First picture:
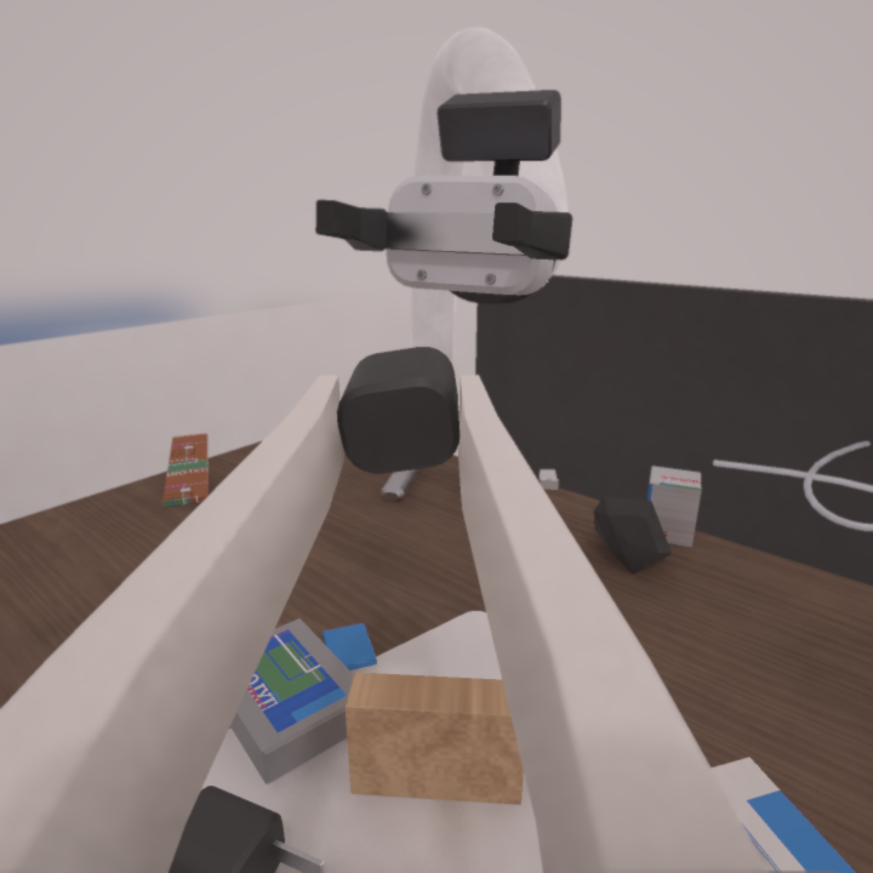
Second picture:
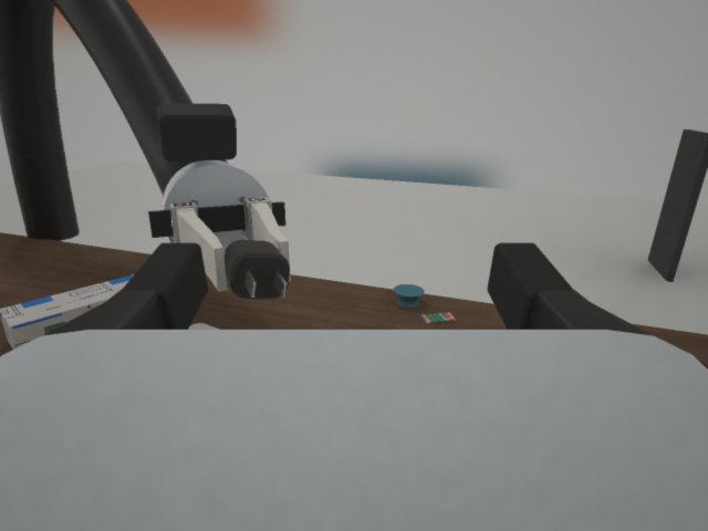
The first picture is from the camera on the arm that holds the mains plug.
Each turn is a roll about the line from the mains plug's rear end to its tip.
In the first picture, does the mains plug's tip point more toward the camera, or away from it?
Away
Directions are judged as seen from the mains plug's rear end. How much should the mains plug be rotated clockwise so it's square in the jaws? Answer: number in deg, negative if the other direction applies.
9
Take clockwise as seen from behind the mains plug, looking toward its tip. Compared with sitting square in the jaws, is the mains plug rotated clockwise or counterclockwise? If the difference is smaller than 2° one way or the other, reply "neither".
Counterclockwise
